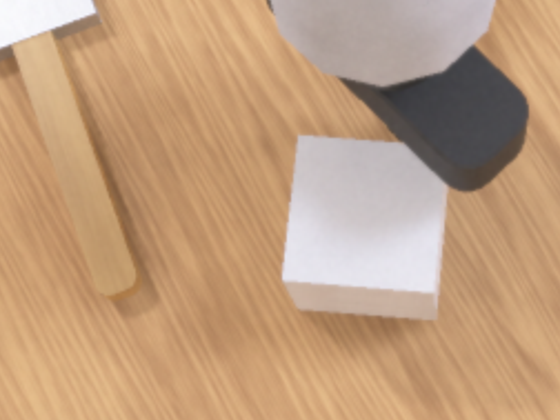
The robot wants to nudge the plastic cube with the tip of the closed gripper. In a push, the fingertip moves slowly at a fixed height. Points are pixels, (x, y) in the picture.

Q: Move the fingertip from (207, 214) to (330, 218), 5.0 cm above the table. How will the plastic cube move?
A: It slides along with almost no turn.
